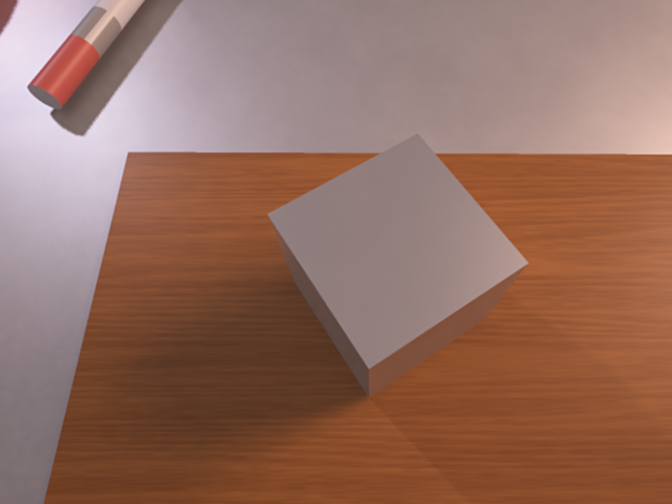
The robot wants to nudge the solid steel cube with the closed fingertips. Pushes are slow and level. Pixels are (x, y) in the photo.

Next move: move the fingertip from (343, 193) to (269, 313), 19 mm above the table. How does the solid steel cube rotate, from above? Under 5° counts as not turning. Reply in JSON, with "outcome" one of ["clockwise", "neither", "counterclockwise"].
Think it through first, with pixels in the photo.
In the photo, it goes mostly down.
The center of mass is at (391, 274). Projected to the push's height, it's at (390, 284).
The push's line passes left of the center of mass.
Pushing down, left of the center of mass, turns it counterclockwise.
Answer: {"outcome": "counterclockwise"}
